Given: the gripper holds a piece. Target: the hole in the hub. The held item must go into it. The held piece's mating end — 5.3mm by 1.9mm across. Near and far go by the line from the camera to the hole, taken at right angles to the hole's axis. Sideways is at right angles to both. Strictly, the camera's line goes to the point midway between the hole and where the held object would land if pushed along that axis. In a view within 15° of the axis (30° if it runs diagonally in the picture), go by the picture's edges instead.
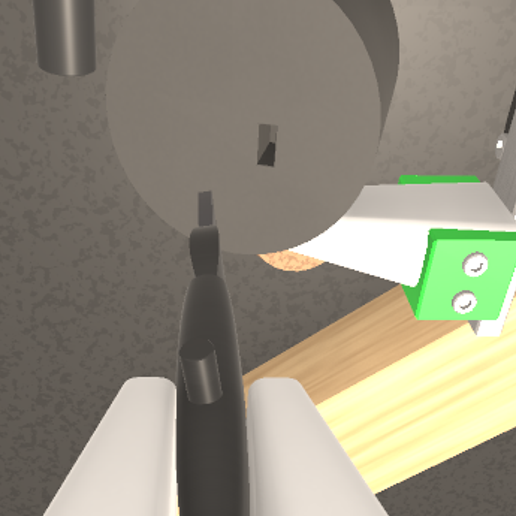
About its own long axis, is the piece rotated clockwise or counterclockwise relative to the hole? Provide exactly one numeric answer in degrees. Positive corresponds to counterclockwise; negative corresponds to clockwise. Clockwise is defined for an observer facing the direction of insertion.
9
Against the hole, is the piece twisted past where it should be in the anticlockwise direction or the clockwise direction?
anticlockwise
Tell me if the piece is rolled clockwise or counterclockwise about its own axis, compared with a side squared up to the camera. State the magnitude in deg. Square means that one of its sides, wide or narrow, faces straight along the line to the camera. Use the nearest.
counterclockwise, 7°
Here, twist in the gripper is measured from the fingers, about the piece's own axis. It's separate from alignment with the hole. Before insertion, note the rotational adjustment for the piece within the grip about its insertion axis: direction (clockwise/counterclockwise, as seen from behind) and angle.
Clockwise, 9°
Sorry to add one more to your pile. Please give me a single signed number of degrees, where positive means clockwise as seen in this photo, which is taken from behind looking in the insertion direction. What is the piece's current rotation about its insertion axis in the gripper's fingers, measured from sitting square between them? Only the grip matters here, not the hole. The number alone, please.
-9
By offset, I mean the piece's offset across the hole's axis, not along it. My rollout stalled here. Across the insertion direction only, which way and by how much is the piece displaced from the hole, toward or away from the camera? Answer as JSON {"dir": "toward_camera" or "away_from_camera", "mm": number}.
{"dir": "away_from_camera", "mm": 9.0}
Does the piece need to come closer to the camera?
Yes.
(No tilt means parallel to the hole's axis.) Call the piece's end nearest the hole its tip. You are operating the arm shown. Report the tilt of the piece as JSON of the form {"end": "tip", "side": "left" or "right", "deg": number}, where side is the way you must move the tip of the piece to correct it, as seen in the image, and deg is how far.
{"end": "tip", "side": "right", "deg": 15}
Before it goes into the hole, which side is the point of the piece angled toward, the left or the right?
It's angled toward the left.
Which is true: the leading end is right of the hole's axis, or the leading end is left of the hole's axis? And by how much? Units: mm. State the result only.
left, 2.6 mm
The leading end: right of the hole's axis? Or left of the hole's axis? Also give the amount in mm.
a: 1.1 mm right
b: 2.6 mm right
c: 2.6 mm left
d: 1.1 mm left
c
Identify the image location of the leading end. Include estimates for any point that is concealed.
(207, 207)
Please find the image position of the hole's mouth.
(266, 145)
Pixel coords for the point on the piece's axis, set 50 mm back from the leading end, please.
(212, 440)
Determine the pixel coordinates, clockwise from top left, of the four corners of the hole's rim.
(259, 123), (276, 126), (273, 166), (256, 164)
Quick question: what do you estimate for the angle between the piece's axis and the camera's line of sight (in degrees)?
26°
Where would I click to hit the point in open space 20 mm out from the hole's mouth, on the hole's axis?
(234, 201)
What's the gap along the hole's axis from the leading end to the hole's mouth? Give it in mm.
9.2 mm
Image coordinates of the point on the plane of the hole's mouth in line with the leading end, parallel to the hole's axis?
(223, 183)
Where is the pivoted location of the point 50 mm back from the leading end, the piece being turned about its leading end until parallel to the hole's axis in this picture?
(71, 420)
